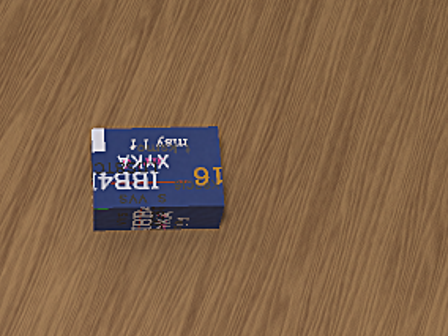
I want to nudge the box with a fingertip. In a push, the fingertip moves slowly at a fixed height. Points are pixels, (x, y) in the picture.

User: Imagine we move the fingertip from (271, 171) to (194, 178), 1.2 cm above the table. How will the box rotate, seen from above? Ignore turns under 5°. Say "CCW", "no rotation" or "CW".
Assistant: no rotation
